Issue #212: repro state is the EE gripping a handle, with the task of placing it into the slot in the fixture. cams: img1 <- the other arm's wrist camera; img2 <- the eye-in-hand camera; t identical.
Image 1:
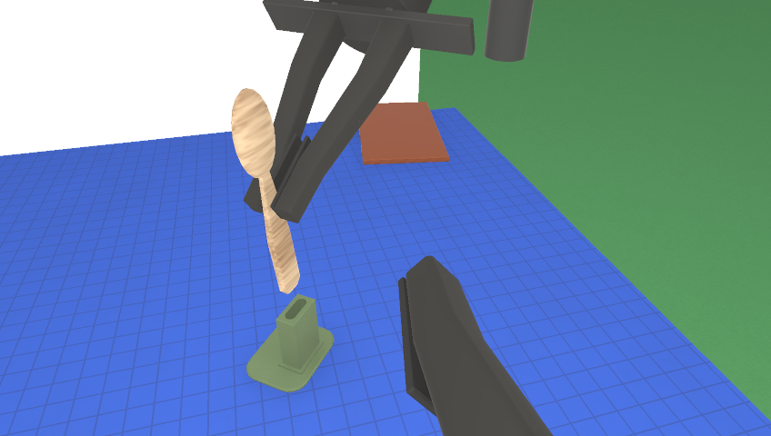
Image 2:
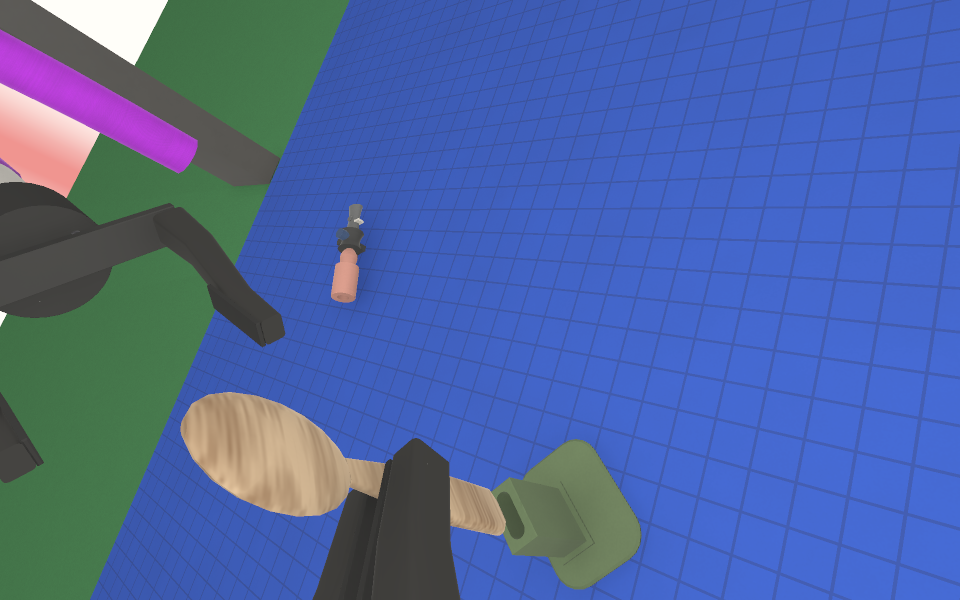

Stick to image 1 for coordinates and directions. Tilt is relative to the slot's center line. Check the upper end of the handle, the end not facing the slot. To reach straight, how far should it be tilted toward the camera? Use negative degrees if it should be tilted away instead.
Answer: 3°
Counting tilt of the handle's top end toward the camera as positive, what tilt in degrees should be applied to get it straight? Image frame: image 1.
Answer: 3°
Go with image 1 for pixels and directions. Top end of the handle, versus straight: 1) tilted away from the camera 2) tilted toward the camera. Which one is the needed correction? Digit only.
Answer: 2
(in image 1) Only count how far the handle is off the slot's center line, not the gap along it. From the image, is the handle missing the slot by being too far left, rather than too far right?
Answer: Yes
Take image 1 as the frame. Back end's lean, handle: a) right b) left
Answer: b
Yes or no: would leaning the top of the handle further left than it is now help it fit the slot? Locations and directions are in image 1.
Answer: no
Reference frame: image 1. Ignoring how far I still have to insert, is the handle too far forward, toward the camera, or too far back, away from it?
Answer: It's too far back.
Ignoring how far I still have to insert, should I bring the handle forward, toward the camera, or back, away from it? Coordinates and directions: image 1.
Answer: I should bring it forward.
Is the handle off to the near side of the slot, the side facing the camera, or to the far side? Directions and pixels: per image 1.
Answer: far
